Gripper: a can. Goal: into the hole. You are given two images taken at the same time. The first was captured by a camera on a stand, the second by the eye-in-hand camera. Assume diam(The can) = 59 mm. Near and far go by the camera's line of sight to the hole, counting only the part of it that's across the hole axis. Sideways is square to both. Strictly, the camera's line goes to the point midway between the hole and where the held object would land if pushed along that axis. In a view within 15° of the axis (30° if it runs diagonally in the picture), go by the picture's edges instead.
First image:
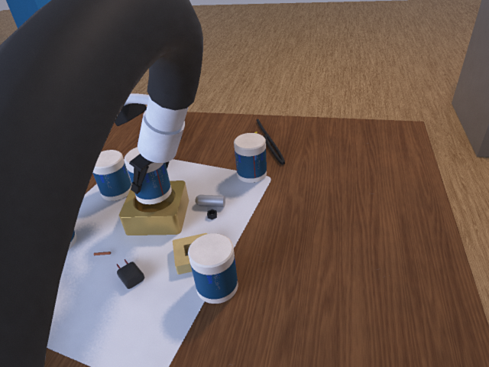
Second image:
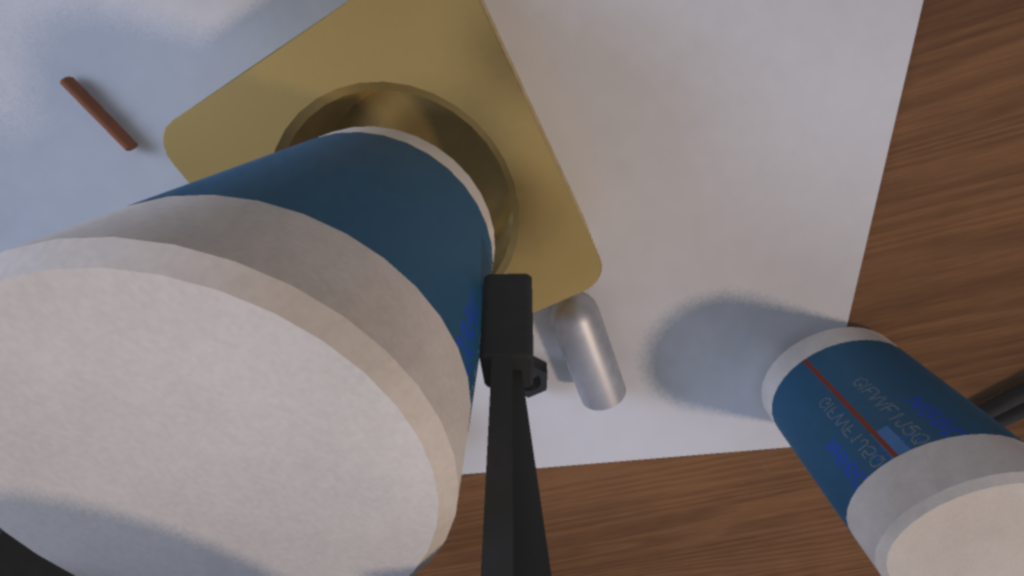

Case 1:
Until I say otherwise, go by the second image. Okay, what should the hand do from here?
It's lined up and straight, so push it straight in.
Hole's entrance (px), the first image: [154, 198]
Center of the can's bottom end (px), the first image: [154, 193]
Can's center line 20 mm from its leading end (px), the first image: [151, 184]
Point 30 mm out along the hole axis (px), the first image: [150, 184]
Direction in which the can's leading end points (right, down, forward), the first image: [0.07, 0.79, 0.61]
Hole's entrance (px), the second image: [395, 218]
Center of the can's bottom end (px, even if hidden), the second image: [386, 240]
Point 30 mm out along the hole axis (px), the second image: [361, 259]
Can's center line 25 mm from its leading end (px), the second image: [355, 281]
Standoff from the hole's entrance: 11 mm
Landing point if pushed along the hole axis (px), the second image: [396, 227]
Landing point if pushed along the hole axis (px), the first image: [155, 198]
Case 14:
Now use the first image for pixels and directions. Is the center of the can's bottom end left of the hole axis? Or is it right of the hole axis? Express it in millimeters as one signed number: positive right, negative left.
2
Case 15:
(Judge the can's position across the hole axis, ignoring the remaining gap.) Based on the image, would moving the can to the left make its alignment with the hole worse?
No
